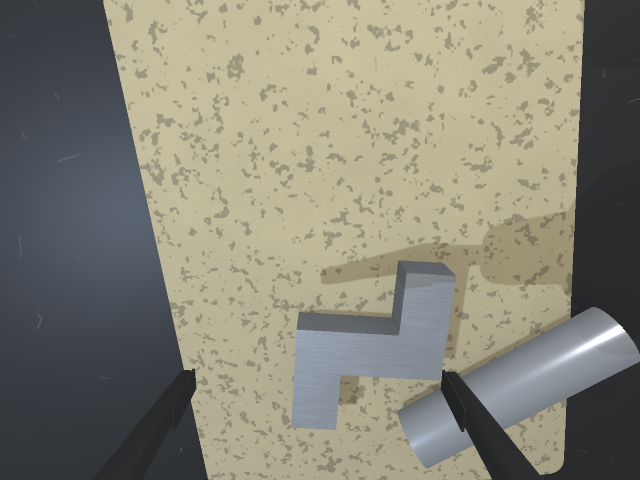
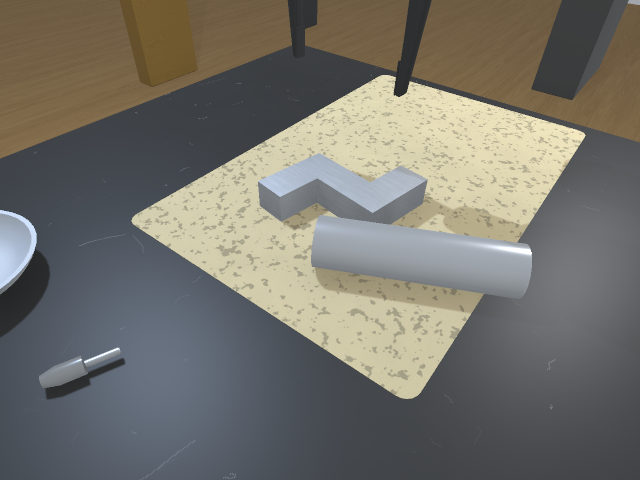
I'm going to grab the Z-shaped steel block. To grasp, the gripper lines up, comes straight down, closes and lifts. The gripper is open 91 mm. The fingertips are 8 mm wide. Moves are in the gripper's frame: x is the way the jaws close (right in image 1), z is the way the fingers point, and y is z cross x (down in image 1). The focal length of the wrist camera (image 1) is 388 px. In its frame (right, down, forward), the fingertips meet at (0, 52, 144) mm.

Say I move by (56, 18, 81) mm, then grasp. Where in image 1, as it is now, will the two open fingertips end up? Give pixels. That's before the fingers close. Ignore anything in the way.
(337, 324) and (493, 325)

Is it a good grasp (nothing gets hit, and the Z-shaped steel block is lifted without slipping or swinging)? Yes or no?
No

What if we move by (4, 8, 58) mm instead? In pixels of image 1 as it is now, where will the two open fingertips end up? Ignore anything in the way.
(238, 326) and (413, 327)

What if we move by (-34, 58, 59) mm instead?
(175, 408) and (339, 409)
